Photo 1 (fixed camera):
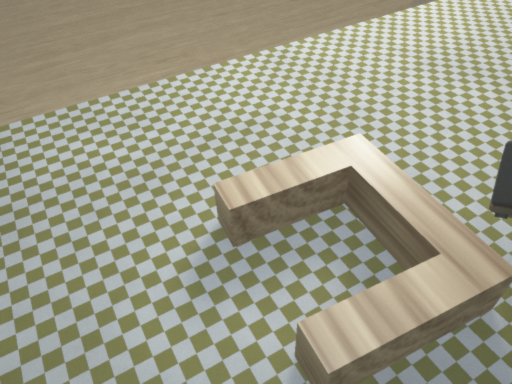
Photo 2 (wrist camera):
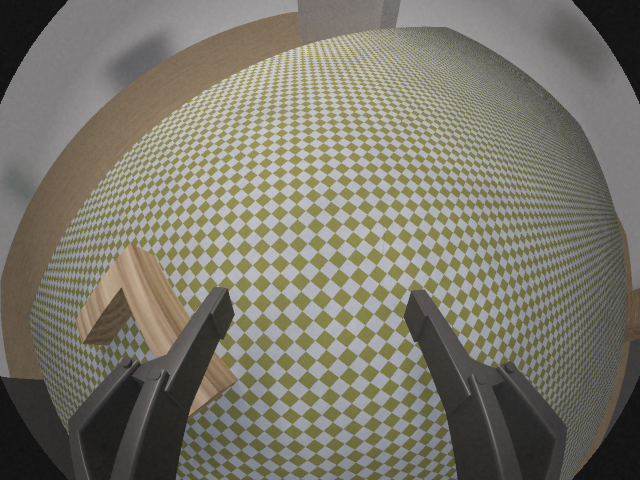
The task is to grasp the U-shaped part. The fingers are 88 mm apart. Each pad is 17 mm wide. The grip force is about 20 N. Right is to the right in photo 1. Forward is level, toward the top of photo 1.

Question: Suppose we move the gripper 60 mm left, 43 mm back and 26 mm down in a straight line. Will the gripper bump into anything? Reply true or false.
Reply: true
